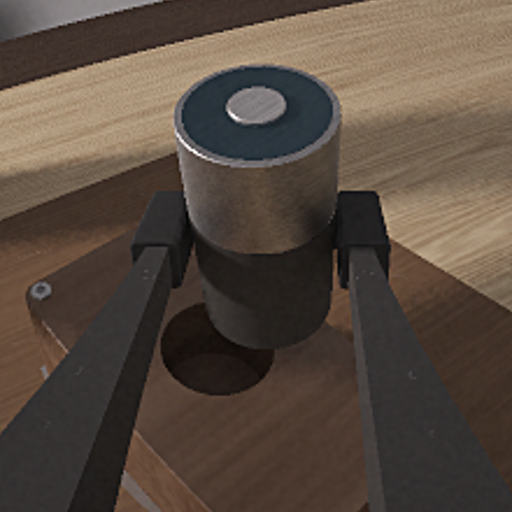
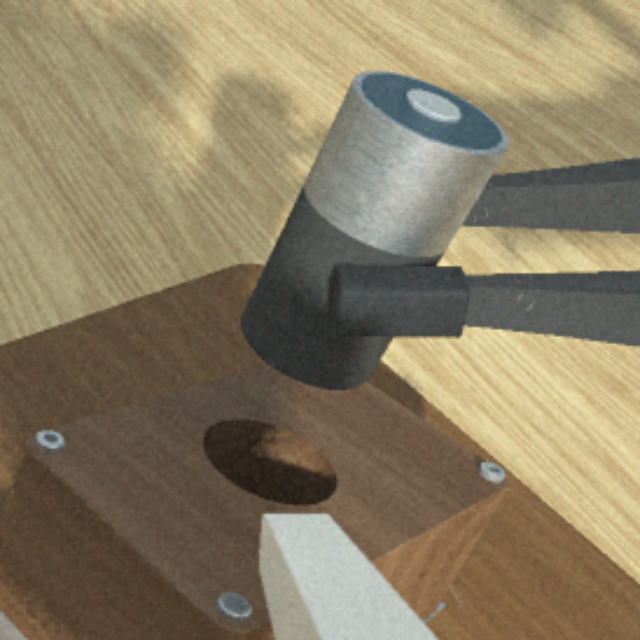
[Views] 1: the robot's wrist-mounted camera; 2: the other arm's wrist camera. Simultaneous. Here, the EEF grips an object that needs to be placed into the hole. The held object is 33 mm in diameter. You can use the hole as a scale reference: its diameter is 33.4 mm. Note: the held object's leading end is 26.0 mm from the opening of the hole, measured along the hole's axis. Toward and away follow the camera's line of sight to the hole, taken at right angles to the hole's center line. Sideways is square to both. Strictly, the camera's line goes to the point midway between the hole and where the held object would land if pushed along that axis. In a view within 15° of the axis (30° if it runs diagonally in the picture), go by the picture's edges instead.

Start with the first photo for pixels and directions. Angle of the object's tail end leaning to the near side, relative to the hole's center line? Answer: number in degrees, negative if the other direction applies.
3
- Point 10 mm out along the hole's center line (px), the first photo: [218, 326]
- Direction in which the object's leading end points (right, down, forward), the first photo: [0.00, 0.72, 0.69]
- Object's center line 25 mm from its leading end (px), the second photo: [352, 257]
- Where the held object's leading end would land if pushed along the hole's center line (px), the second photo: [268, 432]
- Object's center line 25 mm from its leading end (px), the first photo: [264, 233]
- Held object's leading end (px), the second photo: [306, 344]
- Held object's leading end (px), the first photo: [268, 296]
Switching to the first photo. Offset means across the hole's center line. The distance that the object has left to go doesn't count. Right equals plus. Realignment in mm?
-12.3 mm
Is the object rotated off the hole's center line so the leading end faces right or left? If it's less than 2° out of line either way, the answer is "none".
Right
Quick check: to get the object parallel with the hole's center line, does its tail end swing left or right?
Right
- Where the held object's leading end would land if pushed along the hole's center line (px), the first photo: [259, 352]
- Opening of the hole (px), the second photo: [270, 460]
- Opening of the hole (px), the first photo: [217, 346]
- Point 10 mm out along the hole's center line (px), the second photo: [284, 426]
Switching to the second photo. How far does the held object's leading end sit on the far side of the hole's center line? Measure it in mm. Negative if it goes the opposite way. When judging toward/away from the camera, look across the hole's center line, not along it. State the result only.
12.0
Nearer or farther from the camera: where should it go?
nearer
